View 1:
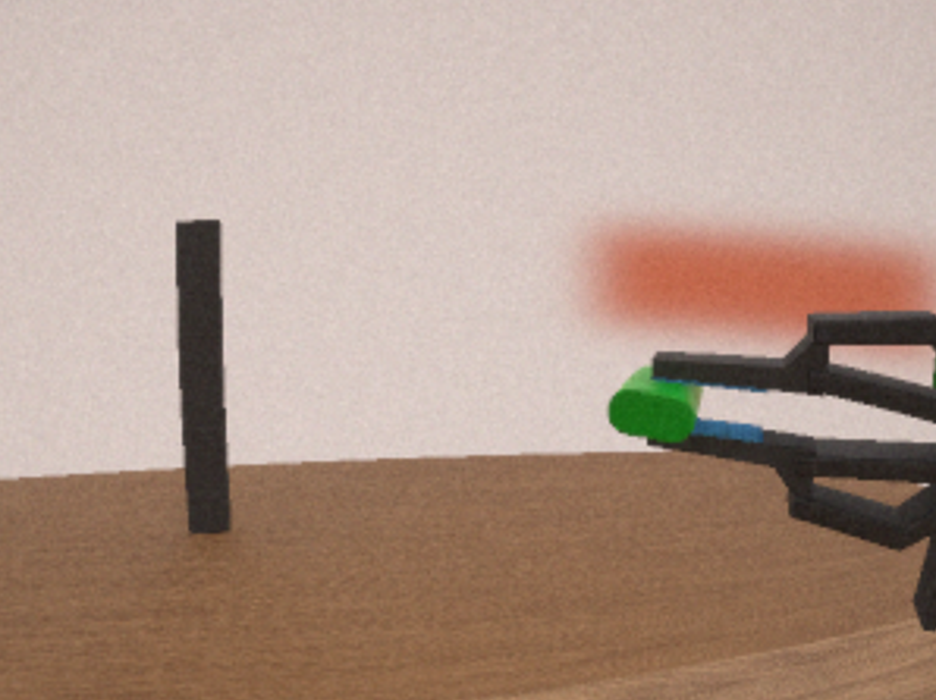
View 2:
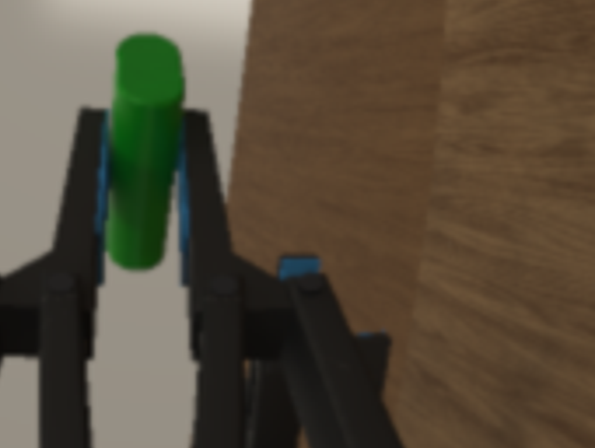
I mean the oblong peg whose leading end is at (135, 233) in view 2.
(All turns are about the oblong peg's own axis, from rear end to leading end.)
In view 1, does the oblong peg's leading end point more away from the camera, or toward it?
Toward
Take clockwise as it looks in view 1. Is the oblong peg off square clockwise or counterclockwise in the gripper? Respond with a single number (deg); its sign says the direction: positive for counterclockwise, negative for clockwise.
-3
